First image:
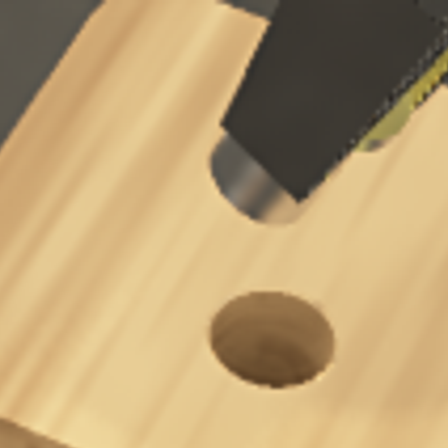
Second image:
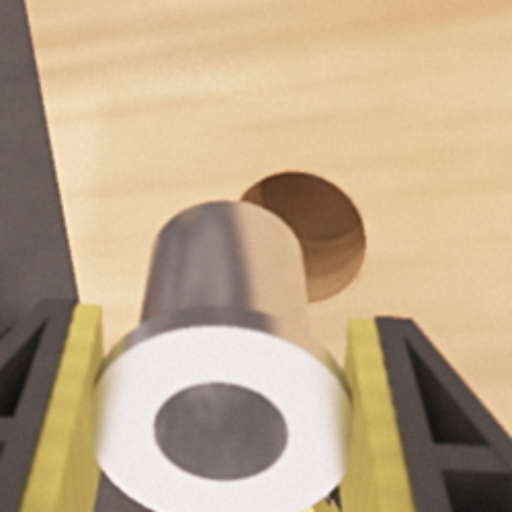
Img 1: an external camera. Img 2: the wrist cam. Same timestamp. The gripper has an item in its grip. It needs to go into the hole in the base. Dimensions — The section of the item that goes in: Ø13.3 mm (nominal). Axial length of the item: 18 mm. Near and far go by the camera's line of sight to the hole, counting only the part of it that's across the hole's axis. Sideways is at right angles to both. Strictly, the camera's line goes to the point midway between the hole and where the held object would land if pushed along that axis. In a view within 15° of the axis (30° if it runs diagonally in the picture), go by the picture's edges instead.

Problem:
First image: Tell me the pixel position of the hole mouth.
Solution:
(273, 335)

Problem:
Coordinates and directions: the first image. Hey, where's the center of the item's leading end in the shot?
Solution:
(259, 179)

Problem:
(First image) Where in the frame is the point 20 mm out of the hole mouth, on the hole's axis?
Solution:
(307, 220)

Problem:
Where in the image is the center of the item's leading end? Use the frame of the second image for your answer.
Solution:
(225, 264)

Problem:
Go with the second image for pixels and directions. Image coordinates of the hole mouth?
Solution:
(296, 239)

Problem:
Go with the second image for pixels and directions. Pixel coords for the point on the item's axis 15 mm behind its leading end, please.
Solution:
(221, 403)

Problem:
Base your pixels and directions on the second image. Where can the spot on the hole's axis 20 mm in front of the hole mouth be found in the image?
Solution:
(269, 311)

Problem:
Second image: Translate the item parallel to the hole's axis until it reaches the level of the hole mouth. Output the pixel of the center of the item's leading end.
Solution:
(270, 186)

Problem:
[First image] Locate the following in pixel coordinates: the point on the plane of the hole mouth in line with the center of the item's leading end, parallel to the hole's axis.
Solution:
(219, 327)

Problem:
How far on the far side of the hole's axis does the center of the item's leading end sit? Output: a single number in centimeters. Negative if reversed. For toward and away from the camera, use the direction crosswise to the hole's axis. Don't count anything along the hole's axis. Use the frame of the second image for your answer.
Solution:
-0.4

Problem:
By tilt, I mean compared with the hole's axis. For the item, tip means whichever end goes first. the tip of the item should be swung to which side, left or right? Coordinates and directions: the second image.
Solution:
right

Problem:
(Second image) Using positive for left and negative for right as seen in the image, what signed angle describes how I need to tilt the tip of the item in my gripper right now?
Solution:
-16°

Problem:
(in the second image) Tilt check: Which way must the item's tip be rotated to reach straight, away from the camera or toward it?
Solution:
The tip must be rotated 12° away from the camera.

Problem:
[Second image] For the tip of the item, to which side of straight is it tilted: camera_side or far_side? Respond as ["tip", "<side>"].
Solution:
["tip", "camera_side"]

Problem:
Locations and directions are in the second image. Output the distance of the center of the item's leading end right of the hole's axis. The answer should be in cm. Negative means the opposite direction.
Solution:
-0.5

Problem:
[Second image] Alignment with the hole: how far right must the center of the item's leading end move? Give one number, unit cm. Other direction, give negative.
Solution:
0.5
